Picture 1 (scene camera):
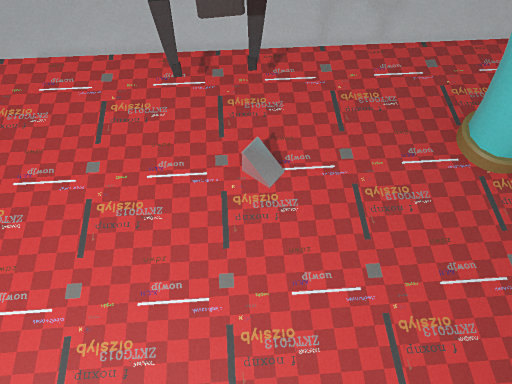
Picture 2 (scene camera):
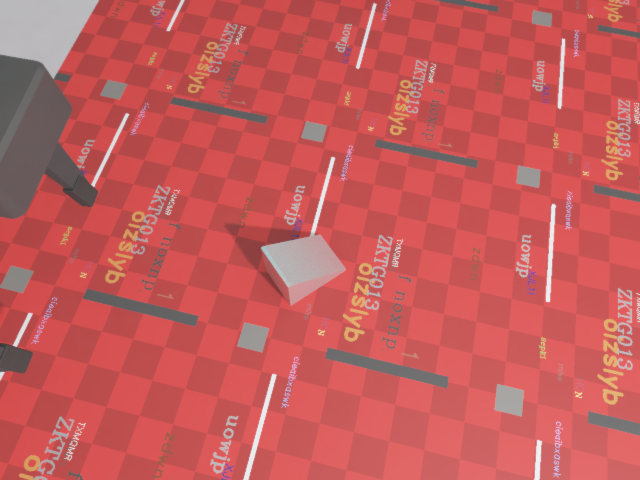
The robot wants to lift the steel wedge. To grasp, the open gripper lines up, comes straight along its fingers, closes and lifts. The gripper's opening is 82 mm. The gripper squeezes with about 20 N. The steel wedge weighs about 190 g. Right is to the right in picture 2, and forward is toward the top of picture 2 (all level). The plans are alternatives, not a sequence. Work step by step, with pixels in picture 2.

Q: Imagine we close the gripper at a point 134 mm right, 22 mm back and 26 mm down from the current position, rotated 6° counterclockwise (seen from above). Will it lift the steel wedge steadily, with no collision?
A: Open fingertips: [305, 404] and [317, 261]
Their height above the table: 21 mm
Way in: clear.
The fingers overlap it by 5 mm from their tips.
They meet a corner or a slope.
That's too steep for friction to hold.
Answer: No

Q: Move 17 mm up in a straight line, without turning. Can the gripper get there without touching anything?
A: Path of the gripper's tip: [59, 274] to [43, 263]
Height above the table: 47 mm to 64 mm
Nothing is in the way.
Answer: Yes.
